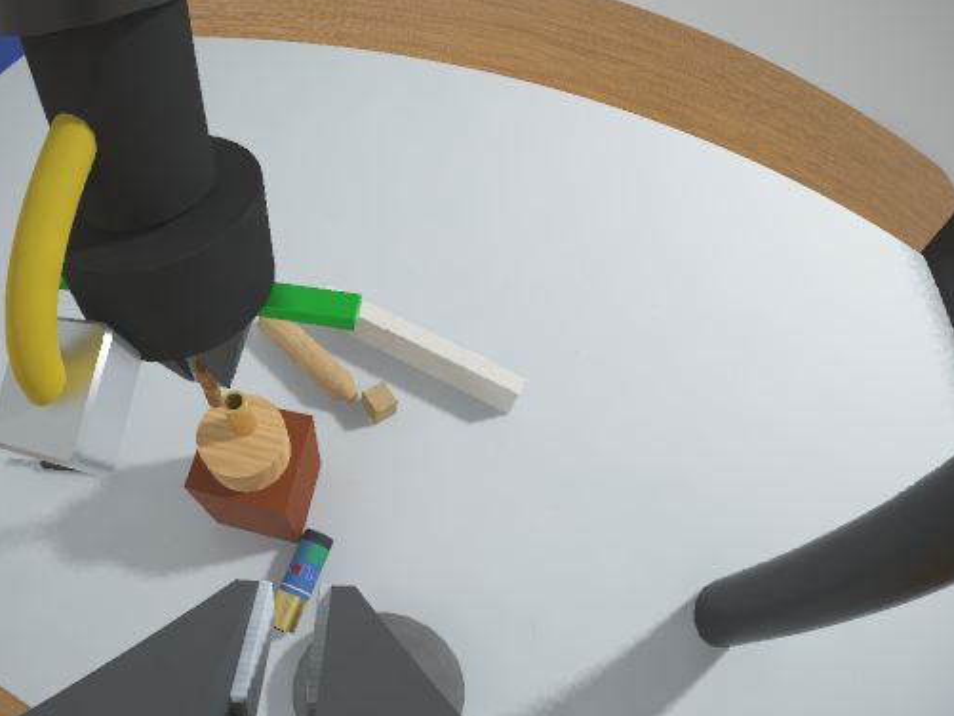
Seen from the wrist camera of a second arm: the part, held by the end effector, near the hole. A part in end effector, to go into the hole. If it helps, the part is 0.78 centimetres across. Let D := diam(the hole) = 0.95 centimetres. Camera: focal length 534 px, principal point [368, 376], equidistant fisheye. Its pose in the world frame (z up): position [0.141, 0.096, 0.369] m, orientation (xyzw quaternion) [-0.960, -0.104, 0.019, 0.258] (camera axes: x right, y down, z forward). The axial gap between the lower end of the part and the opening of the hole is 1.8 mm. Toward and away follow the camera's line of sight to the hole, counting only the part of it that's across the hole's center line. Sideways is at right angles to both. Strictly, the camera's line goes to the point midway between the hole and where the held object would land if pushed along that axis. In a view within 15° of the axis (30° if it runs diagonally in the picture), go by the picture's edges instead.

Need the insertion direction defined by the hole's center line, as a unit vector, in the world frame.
[0.00, 0.00, -1.00]
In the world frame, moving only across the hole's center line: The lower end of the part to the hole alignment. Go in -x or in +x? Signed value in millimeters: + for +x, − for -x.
+8.5
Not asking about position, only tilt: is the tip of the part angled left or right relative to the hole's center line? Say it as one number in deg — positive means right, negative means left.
-2
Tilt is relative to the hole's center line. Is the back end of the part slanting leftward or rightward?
It slants rightward.
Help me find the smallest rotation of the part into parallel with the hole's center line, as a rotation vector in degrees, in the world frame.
[-8, -10, 0]
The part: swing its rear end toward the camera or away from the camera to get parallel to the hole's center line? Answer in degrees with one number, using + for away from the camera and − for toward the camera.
+12
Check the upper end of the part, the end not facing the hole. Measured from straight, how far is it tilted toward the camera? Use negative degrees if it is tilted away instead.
12°
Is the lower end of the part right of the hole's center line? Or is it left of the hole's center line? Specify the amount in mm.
8.2 mm left
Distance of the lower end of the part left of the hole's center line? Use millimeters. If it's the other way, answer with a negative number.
+8.2
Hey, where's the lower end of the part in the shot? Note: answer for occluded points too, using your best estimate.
[215, 401]
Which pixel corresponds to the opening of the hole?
[233, 401]
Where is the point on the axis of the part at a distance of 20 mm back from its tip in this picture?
[211, 388]
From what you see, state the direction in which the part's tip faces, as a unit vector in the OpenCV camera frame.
[-0.16, 0.34, 0.93]
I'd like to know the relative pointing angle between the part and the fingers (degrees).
15
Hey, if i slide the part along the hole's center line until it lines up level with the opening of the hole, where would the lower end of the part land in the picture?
[216, 402]
